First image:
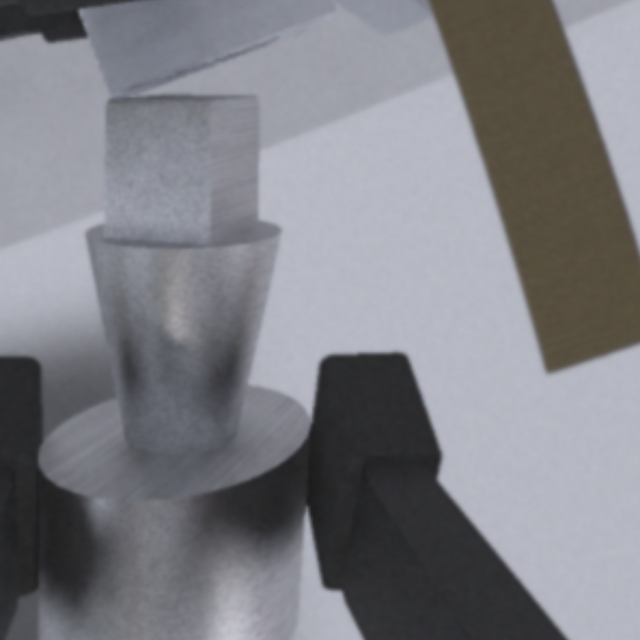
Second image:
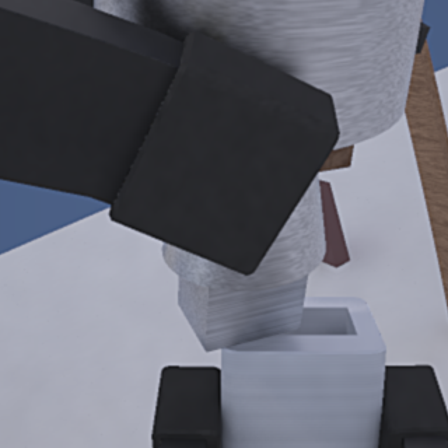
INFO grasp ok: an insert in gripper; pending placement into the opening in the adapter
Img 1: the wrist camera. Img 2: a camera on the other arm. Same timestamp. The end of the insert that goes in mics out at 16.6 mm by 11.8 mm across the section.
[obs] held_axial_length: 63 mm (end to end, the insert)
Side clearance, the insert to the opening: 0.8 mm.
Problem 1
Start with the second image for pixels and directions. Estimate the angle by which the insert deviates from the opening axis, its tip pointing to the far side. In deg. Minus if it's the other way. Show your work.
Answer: If it were straight, the insert would be seen about 69° from end-on
It's seen about 49° from end-on
Its tail end leans 69 - 49 = 20° to the near side, so its tip points to the far side
Answer: 20
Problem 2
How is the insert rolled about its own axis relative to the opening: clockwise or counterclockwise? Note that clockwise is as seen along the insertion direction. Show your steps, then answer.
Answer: Across its tip, its midline runs from (193, 329) to (280, 308)
Matched to the opening, that would run from (189, 315) to (286, 322)
So it's rolled about 25° counterclockwise
Answer: counterclockwise
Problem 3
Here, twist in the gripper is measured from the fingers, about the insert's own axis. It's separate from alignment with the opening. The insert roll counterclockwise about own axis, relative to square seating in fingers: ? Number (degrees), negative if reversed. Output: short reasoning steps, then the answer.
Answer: Across its tip, its midline runs from (193, 329) to (280, 308)
Square in the fingers, that would run from (189, 315) to (286, 322)
So it's rolled about 25° counterclockwise
Answer: 25
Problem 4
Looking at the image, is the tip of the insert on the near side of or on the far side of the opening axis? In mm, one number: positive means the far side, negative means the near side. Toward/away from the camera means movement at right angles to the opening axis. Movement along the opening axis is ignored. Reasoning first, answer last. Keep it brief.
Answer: The second image: tip at (237, 318), opening at (300, 320)
The first image: tip at (185, 97), opening at (221, 60)
Let g be the gap along the axis, d the offset away from the second image's camera, and s the offset to the right in the second image
s ≈ -10.4 mm
In the second image it looks 0.0 mm out along the axis: 0.93 g + 0.36 d + 0.01 s = 0.0
In the first image it looks -5.1 mm across the axis (right is positive): 0.99 d - 0.15 s = -5.1
Solving: g = 2.7 mm, d = -6.7 mm
Answer: -6.7
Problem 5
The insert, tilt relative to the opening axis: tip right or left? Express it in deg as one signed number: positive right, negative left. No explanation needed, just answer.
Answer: -5
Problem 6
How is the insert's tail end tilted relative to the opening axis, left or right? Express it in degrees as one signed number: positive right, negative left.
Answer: 5
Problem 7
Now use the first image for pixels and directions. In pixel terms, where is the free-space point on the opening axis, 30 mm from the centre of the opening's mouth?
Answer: (306, 297)
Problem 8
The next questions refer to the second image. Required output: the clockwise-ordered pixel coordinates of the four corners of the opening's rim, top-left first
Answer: (247, 307), (347, 307), (357, 335), (247, 335)
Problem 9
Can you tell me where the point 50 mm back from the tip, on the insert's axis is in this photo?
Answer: (265, 24)
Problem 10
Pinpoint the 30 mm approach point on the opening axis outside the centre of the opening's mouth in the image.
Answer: (304, 147)
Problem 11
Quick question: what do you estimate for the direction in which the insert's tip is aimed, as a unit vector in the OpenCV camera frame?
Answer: [-0.07, 0.83, 0.55]
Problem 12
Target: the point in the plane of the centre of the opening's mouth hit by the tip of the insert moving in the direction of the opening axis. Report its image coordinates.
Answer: (237, 334)
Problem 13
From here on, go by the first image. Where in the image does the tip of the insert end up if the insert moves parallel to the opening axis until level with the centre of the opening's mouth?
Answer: (177, 73)
